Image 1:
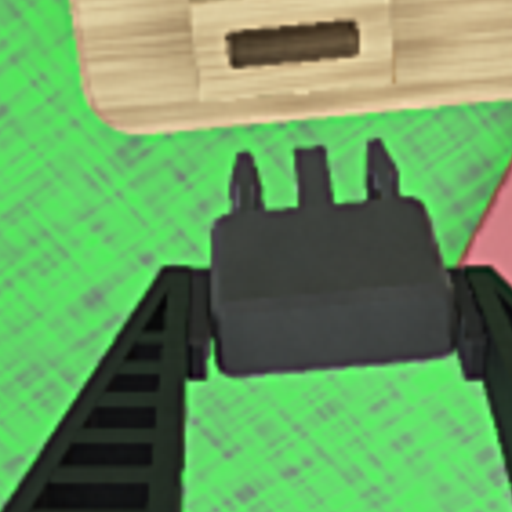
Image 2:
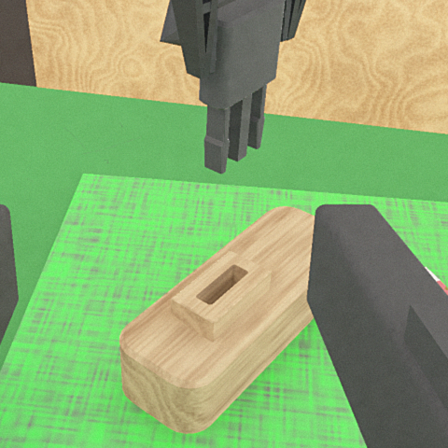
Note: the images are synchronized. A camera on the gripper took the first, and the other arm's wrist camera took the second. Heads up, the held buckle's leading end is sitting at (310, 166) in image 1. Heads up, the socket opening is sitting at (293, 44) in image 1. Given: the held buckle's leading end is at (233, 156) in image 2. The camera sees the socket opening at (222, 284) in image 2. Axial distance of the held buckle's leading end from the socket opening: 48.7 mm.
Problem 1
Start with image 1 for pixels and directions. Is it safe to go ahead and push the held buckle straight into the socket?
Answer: Yes. It's lined up and straight, so push it straight in.
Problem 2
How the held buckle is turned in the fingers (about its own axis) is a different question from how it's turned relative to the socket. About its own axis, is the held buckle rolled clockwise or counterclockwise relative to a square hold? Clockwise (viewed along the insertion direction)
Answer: Counterclockwise
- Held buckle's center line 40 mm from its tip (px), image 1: (333, 324)
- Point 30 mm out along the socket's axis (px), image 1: (302, 112)
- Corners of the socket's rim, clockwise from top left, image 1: (225, 31), (357, 18), (360, 56), (229, 69)
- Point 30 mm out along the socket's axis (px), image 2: (228, 210)
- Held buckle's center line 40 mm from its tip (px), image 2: (244, 15)
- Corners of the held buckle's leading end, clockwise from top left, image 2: (203, 166), (243, 139), (261, 146), (221, 174)
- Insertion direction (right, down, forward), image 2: [0.00, 0.76, 0.65]
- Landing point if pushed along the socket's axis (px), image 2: (223, 284)
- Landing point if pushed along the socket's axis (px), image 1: (293, 45)
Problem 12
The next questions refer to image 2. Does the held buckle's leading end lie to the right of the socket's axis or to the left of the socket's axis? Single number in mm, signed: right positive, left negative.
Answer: 0.1
